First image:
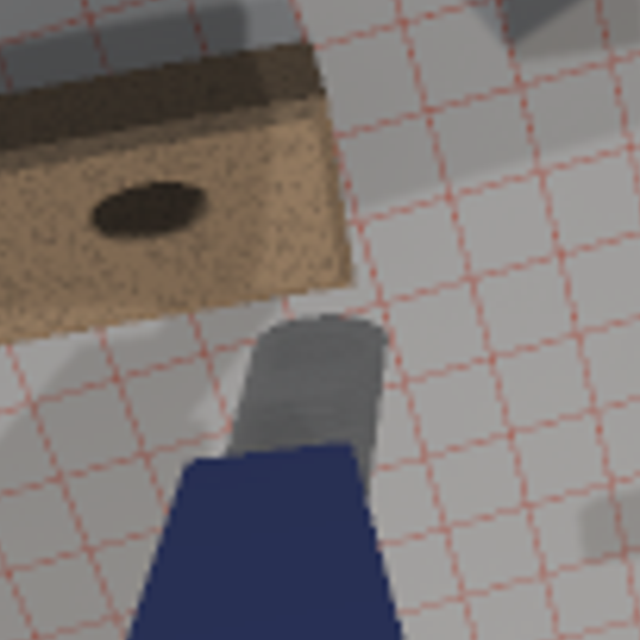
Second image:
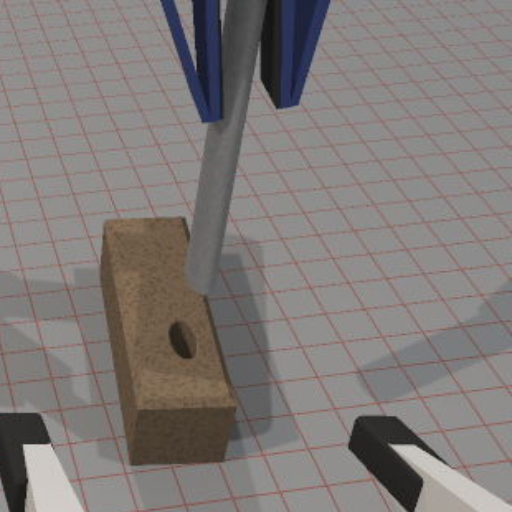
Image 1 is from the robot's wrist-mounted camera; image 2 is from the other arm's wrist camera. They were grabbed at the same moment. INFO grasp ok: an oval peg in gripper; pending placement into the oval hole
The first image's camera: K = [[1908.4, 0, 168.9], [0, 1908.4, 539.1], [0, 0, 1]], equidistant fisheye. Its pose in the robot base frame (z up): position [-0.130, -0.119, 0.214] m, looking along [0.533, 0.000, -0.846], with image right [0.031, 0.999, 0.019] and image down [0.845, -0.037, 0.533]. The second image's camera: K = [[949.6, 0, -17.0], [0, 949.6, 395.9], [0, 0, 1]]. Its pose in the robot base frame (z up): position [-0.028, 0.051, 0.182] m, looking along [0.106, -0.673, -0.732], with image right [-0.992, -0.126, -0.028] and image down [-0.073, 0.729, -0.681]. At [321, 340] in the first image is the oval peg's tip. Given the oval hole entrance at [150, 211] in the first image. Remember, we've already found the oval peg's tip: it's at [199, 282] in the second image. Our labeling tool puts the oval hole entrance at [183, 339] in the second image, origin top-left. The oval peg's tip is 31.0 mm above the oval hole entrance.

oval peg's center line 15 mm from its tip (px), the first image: [307, 413]
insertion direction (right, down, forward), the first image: [-0.02, -0.53, 0.85]
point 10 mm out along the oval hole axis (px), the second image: [188, 308]
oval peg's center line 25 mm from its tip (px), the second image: [218, 169]
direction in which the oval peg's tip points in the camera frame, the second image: [-0.01, 0.79, 0.61]
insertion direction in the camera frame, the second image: [0.03, 0.68, 0.73]
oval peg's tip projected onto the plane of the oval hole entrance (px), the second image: [180, 385]
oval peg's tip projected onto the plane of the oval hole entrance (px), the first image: [295, 214]

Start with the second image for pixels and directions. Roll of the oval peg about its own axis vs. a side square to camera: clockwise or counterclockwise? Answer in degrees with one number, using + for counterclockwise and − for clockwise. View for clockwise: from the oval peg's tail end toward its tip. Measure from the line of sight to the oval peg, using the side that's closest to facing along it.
+16

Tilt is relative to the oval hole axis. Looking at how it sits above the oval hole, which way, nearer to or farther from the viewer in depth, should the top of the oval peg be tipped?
Toward the viewer

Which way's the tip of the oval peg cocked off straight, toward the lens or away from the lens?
Toward

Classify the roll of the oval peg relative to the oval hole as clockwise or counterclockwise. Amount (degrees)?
0°

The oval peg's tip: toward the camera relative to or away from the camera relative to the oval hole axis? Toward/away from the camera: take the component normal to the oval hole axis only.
toward

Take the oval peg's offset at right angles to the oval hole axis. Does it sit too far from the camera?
No.

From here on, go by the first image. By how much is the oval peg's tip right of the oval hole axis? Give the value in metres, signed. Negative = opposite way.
+0.0156

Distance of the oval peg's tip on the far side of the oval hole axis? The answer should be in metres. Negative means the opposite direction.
+0.0023

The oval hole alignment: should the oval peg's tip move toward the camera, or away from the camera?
toward
